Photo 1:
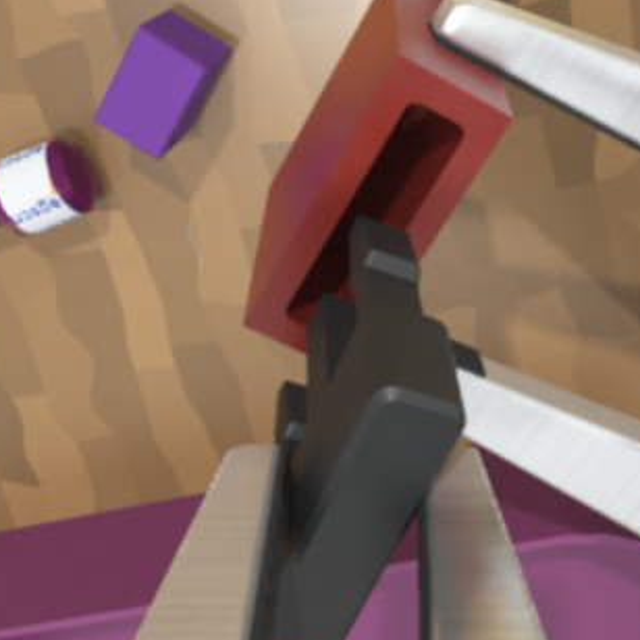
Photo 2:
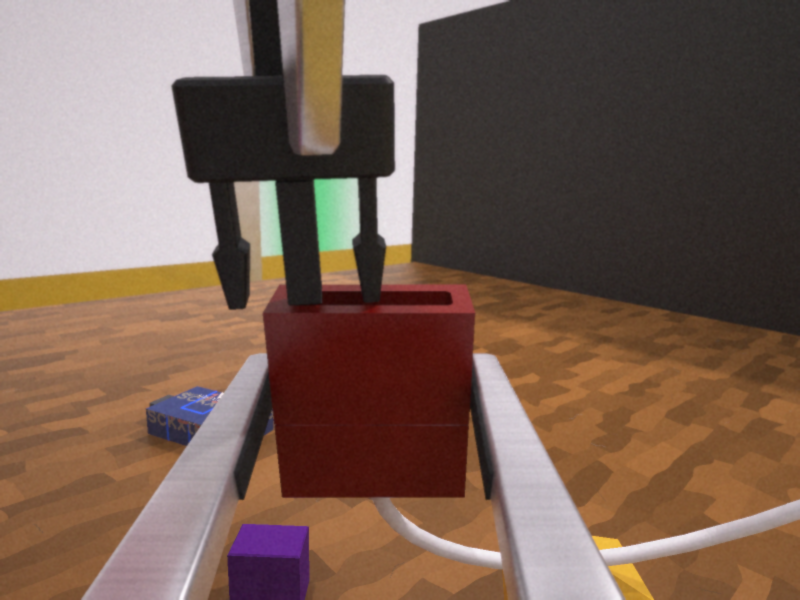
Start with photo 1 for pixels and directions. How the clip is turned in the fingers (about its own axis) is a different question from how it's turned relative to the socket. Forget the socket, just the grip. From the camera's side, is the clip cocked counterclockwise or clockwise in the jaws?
clockwise
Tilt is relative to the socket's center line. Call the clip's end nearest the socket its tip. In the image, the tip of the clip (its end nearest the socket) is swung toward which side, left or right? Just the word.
left
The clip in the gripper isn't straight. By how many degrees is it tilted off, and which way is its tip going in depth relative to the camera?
2°, tip toward the camera
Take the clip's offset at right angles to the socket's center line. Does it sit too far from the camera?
Yes.
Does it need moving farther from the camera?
No.
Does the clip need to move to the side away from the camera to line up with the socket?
No
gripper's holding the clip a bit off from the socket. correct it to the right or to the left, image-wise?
to the right
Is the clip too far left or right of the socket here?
left
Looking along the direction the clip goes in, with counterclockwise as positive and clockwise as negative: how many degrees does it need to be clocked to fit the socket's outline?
-7°
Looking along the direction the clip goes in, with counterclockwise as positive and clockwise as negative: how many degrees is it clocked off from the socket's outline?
7°
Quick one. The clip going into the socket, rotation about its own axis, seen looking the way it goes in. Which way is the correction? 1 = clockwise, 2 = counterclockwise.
1
